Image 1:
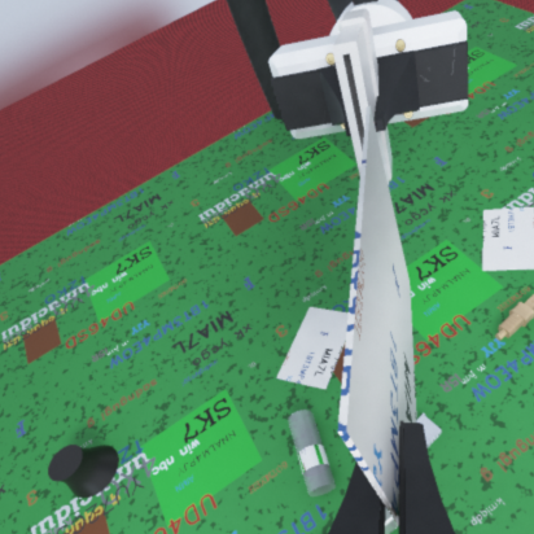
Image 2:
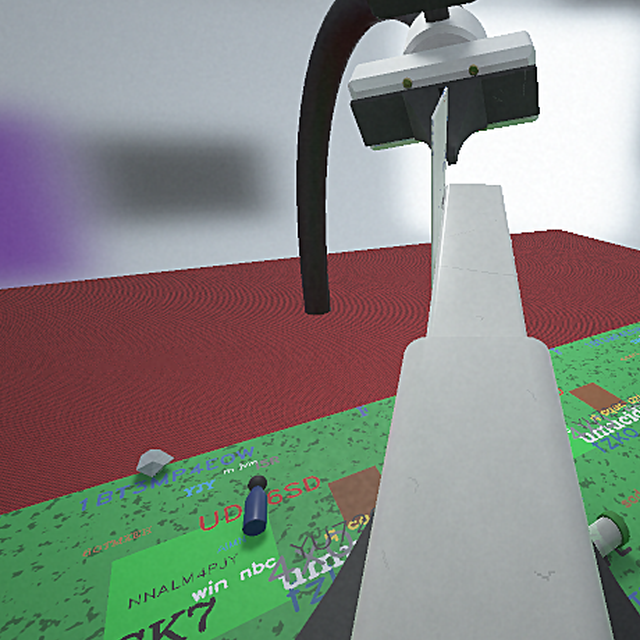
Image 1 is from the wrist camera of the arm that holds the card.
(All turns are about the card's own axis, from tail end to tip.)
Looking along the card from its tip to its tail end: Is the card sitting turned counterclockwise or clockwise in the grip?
Clockwise
